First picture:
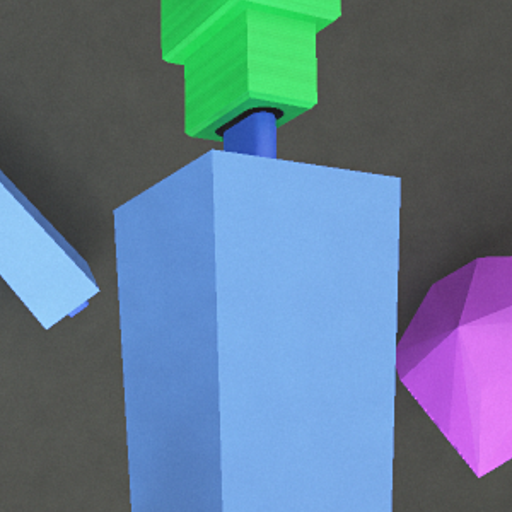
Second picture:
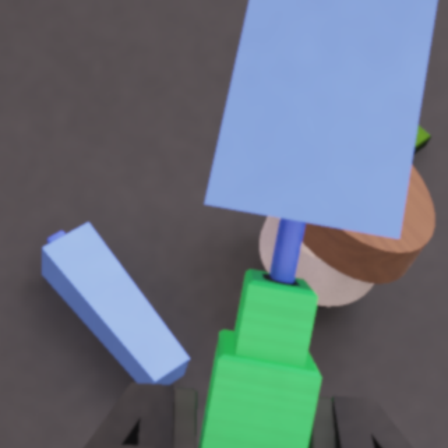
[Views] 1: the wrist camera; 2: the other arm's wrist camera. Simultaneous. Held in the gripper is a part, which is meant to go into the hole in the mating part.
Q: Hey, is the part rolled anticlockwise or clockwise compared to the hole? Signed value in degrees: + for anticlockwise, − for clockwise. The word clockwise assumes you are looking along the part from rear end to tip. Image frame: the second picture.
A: 0
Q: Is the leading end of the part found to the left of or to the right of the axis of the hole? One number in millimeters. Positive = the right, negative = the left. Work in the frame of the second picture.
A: +0.1
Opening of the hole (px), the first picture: x=248, y=123
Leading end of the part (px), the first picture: x=248, y=124
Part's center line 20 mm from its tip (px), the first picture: x=252, y=360
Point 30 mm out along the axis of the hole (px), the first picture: x=255, y=479
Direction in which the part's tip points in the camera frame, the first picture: [-0.01, -1.00, 0.08]
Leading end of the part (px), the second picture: x=281, y=278
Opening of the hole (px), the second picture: x=280, y=279
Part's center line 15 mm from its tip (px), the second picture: x=310, y=125
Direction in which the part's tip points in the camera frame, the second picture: [-0.17, 0.98, 0.11]
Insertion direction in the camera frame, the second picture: [-0.17, 0.98, 0.11]
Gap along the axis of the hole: 0.2 mm
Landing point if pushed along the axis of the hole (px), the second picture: x=280, y=279
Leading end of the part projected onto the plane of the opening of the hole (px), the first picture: x=248, y=122
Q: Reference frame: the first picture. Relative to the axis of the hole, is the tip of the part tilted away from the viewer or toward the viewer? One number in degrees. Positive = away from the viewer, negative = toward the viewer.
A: 0
